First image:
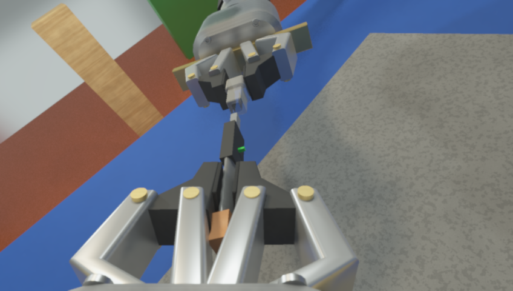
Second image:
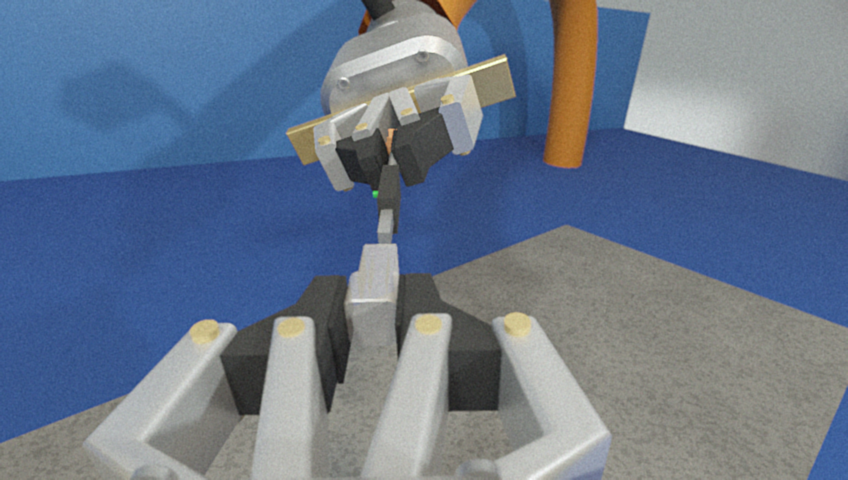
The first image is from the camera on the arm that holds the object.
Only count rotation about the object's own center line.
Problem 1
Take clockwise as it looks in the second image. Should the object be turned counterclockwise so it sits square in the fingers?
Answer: yes
